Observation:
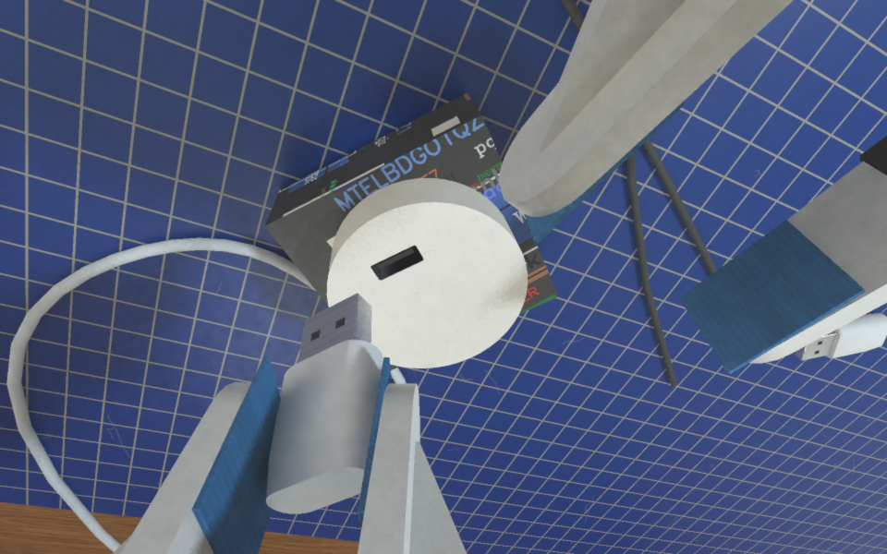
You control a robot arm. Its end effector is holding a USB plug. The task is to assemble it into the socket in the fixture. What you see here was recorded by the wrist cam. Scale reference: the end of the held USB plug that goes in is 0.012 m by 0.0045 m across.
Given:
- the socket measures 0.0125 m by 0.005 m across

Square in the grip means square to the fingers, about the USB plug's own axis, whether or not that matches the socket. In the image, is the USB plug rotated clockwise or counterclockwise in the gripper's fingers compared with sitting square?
counterclockwise
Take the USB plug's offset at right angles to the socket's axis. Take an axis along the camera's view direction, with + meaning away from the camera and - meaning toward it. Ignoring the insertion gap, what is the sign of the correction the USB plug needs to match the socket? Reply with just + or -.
+
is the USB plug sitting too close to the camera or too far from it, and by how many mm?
too close to the camera, 7.3 mm
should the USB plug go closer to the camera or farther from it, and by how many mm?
farther from the camera, 7.3 mm
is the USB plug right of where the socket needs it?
no
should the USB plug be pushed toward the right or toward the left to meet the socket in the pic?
toward the right
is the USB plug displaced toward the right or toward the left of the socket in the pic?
toward the left
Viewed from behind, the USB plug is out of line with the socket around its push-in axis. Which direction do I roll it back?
Clockwise
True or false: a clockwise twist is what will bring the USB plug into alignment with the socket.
True
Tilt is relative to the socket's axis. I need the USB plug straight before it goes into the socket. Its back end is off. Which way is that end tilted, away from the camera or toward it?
Away from the camera.
